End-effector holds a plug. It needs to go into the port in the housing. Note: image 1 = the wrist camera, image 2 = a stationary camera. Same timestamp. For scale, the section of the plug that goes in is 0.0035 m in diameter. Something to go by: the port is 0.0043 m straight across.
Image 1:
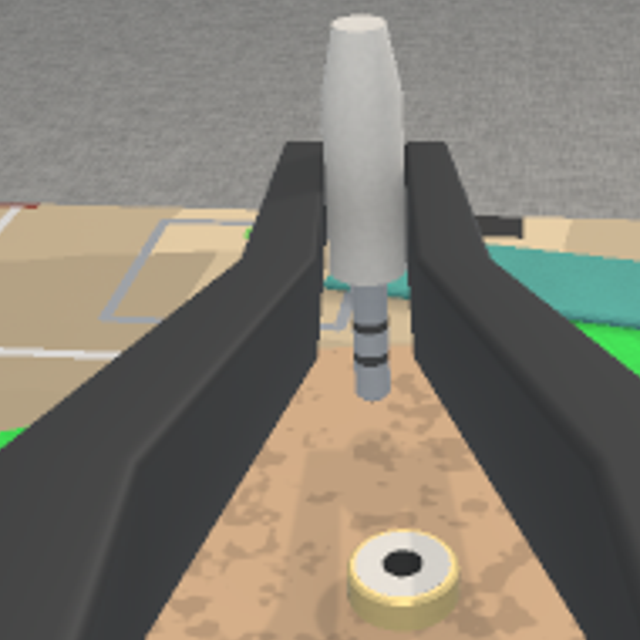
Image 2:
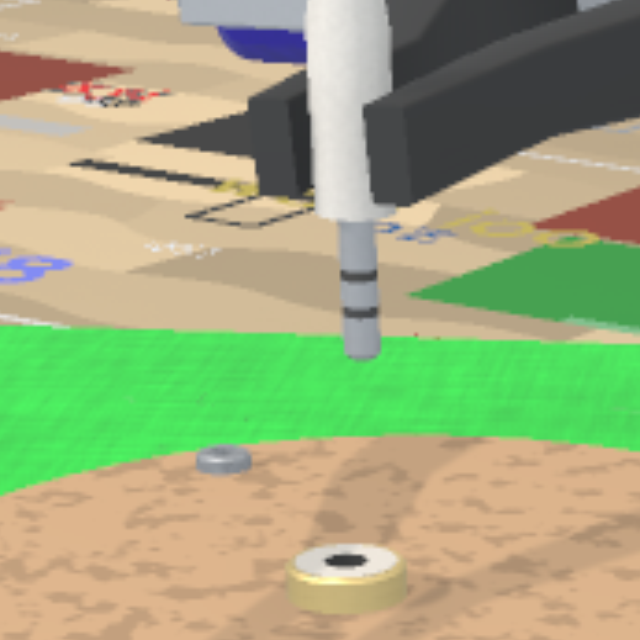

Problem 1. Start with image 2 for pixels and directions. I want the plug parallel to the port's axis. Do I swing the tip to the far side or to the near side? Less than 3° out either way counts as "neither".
neither
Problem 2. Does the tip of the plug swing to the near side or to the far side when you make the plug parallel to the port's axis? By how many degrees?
0°
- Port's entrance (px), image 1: [402, 563]
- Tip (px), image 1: [373, 394]
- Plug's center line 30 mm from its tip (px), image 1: [362, 111]
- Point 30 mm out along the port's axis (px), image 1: [394, 305]
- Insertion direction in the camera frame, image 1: [0.04, 0.96, 0.29]
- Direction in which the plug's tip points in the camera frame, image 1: [0.04, 0.96, 0.29]
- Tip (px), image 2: [362, 357]
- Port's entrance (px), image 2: [346, 561]
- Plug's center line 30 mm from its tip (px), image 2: [348, 38]
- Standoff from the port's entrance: 20.6 mm
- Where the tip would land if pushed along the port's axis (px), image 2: [372, 561]
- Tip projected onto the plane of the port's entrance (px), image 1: [379, 569]
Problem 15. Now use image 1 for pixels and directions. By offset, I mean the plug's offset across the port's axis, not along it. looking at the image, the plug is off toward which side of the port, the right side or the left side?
the left side
